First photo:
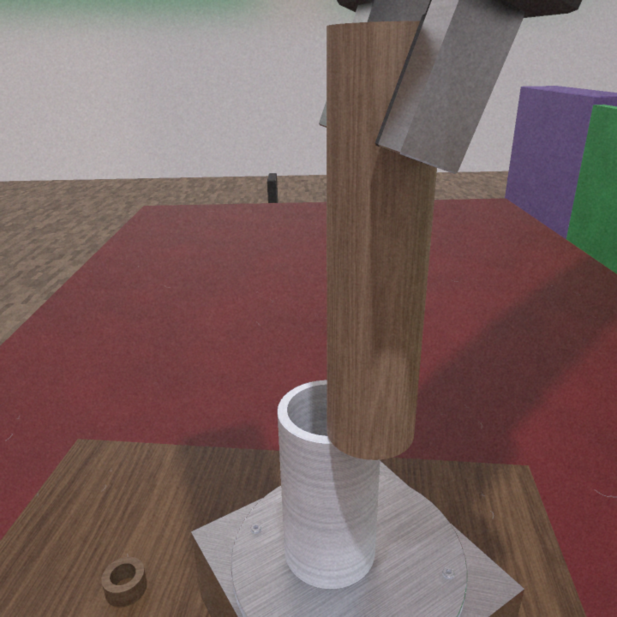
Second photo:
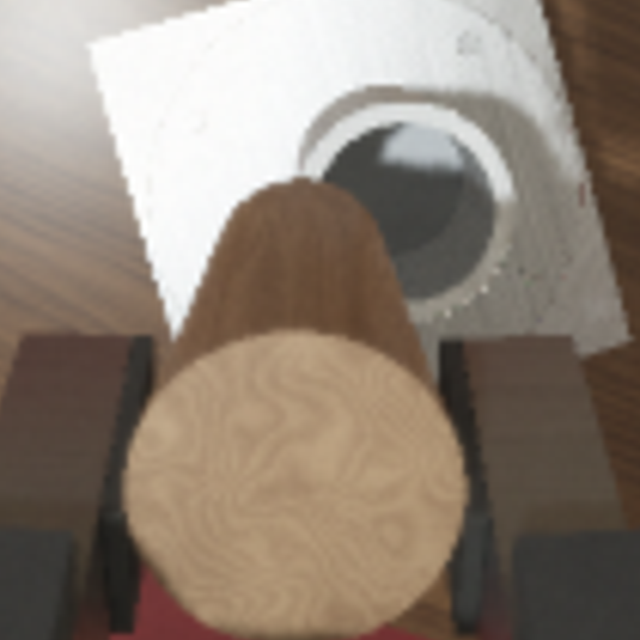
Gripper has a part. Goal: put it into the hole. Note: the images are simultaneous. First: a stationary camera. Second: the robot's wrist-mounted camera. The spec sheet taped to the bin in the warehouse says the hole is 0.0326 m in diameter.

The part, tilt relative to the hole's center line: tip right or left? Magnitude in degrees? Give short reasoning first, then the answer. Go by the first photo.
Tip at (370, 430)
50 mm back along its center line: (375, 300)
If it were straight, that would be at (375, 300)
The difference has a component of 0.0 px left
At about 3.24 px/mm, that's 0.0 / 3.24 = 0.0 mm
Its tail end leans asin(0.0 / 50) = 0° that way
Answer: 0 deg
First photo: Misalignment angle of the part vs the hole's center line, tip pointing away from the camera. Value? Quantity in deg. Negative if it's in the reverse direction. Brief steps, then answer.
If it were straight, the part would be seen about 52° from end-on
It's seen about 52° from end-on
Its tail end leans 52 - 52 = 0°
Answer: 0
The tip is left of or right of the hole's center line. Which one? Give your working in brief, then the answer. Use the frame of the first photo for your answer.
Tip at (370, 430), hole at (329, 408)
Gap along the axis ≈ 1.6 mm
Pushed straight in, it lands at (369, 433)
Its miss has a component of 40.5 px right
Scale that way ≈ 2.75 px/mm
Offset = 40.5 / 2.75 = 14.7 mm
Answer: right
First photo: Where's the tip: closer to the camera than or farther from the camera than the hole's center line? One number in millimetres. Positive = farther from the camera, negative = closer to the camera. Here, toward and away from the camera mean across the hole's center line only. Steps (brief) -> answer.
Tip at (370, 430), hole at (329, 408)
Gap along the axis ≈ 1.6 mm
Pushed straight in, it lands at (369, 433)
Its miss has a component of 24.0 px closer to the camera
Scale that way ≈ 1.69 px/mm
Offset = 24.0 / 1.69 = 14.2 mm
Answer: -14.2
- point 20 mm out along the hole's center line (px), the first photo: (329, 363)
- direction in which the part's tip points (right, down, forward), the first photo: [0.02, 0.90, 0.43]
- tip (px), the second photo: (299, 262)
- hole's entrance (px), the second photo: (404, 213)
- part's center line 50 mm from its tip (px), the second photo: (298, 321)
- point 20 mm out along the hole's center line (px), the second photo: (413, 229)
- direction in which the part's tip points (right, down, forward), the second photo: [0.01, 0.04, 1.00]
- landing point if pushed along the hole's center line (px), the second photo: (299, 261)
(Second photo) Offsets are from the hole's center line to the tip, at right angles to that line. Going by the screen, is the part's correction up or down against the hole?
The correction is up on the screen.
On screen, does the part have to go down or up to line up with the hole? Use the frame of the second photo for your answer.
Up
